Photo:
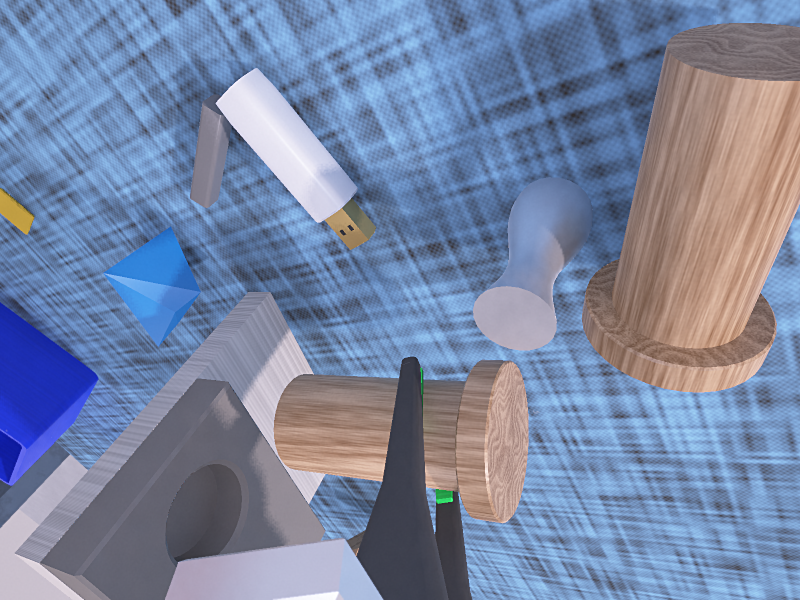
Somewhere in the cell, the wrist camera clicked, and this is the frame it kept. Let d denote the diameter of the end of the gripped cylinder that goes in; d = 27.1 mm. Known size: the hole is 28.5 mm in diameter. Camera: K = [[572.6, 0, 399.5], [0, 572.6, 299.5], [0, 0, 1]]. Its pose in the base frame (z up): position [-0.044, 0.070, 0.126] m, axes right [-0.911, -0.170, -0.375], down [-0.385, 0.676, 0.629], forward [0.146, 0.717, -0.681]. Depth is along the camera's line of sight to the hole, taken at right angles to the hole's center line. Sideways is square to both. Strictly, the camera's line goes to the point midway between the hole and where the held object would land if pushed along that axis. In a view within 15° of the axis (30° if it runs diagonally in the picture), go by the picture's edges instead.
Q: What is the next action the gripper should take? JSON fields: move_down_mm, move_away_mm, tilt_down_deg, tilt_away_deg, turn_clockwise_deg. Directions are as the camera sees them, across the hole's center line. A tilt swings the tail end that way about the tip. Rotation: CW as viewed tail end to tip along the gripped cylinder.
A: {"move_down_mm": 30.2, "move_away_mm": -1.0, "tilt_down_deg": 2, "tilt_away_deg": -2, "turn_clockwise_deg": 0}
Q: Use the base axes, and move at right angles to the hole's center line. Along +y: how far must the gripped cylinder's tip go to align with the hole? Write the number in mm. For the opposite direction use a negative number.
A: +12.3
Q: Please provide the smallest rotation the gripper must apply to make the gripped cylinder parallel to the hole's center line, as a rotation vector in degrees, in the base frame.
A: [-1, 3, 0]
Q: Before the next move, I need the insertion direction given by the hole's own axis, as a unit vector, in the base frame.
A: [0.88, 0.48, 0.00]
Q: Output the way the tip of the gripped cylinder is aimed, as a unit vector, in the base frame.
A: [0.88, 0.48, 0.05]
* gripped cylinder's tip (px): [303, 421]
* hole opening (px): [210, 515]
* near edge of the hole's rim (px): [173, 512]
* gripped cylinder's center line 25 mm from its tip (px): [380, 428]
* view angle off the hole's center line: 47°
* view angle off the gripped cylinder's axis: 55°
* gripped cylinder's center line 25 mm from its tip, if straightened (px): [378, 431]
